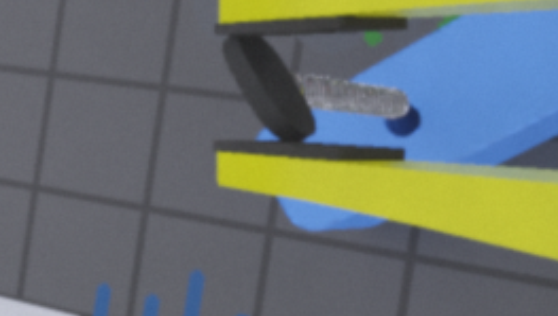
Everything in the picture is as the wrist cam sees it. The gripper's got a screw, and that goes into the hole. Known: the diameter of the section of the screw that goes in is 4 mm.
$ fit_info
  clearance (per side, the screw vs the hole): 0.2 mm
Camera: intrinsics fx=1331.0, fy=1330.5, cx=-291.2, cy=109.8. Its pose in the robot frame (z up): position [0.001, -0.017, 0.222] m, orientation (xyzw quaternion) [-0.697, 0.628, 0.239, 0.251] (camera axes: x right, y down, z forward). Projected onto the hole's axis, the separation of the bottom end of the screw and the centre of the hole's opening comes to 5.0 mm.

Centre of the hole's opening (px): (402, 119)
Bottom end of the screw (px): (394, 103)
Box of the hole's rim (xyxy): [384, 103, 420, 136]
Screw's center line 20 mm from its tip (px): (331, 94)
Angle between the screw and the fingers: 62°
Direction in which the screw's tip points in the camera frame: [0.73, 0.05, 0.68]
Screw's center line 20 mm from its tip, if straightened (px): (351, 94)
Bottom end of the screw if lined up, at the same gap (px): (392, 118)
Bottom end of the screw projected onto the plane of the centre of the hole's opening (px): (403, 105)
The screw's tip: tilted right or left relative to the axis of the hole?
Right
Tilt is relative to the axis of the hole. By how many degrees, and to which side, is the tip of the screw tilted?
7° to the right
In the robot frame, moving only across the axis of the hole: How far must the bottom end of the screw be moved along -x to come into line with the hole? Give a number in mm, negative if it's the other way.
1.9
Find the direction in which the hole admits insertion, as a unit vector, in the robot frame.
[0.00, 0.00, -1.00]
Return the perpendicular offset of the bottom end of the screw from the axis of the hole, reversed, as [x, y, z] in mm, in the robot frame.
[-1.9, 0.0, 0.0]
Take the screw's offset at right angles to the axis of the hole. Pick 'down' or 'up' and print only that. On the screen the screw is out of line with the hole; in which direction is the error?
up
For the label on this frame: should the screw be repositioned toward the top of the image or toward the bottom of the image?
Bottom
